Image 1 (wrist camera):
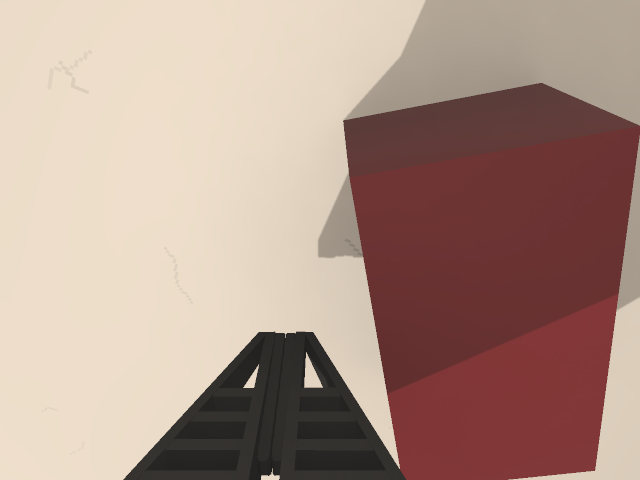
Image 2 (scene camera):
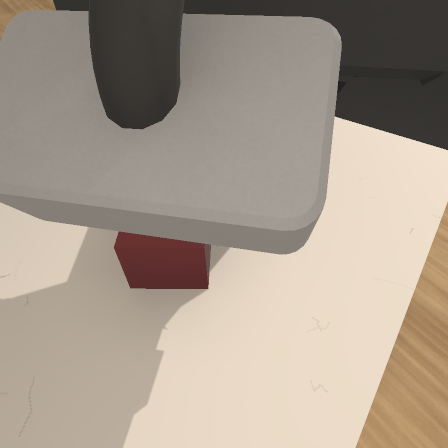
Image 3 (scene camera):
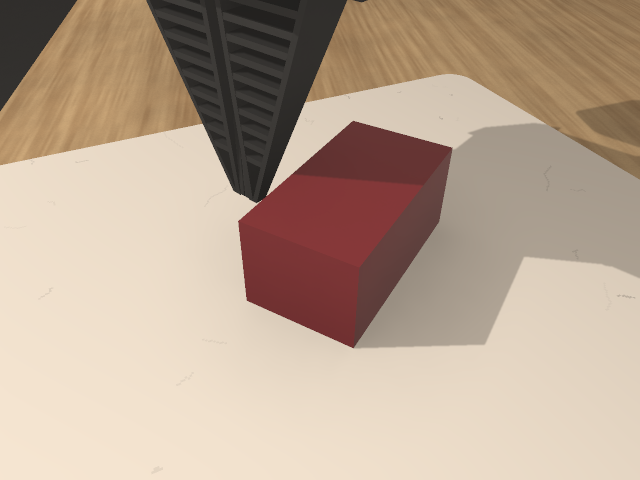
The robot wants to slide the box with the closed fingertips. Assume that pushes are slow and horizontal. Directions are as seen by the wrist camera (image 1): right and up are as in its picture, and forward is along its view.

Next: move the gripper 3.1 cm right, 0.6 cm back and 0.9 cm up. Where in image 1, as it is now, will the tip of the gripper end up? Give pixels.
(434, 301)

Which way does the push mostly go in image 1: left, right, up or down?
right

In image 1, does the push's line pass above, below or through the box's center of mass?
Through it

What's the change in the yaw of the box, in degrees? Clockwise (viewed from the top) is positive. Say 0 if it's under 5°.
0

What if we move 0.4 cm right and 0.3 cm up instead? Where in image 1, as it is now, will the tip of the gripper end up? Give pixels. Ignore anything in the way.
(304, 324)
